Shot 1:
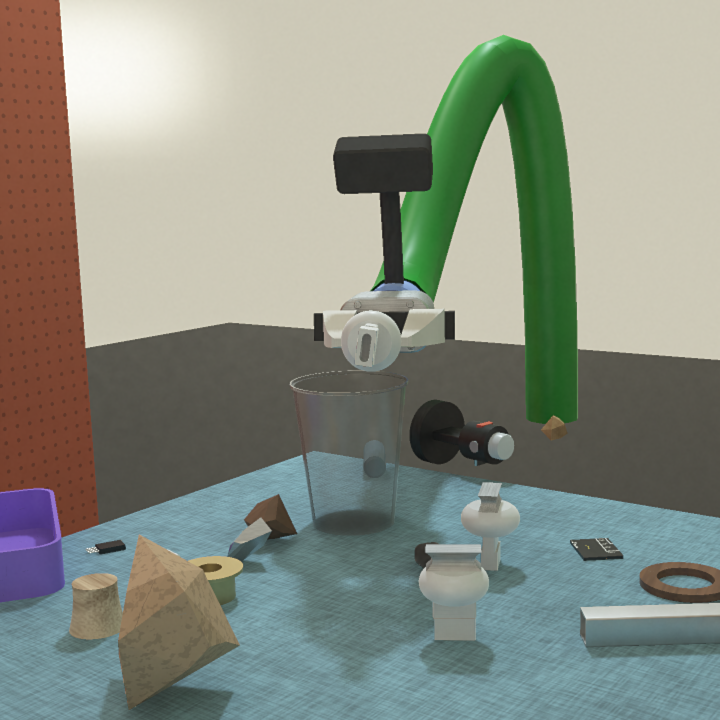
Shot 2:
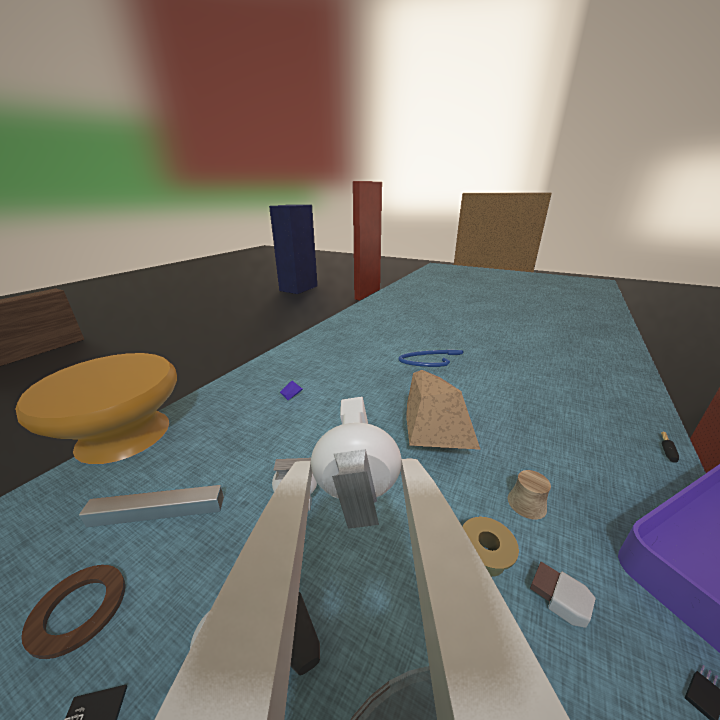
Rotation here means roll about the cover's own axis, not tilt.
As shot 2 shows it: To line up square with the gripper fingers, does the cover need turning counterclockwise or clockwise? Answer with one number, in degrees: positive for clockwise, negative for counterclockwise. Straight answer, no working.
+9
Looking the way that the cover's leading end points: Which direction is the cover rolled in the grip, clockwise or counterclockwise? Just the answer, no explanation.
Counterclockwise
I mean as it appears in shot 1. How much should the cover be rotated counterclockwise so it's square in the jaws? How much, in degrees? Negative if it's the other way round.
+9
